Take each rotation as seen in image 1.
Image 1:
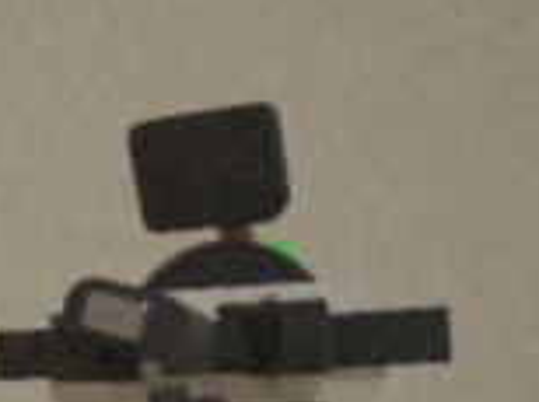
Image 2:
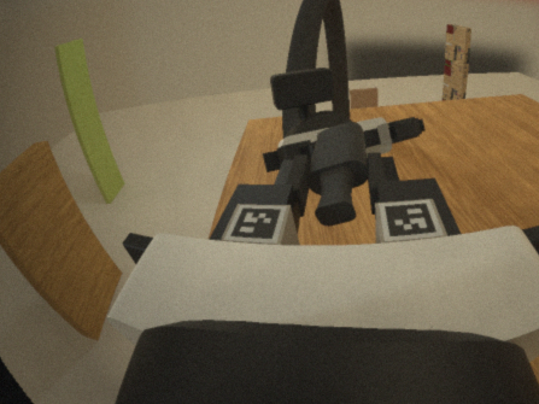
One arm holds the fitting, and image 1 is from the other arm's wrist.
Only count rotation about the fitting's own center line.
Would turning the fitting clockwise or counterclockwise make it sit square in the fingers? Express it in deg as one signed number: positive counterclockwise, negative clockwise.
17
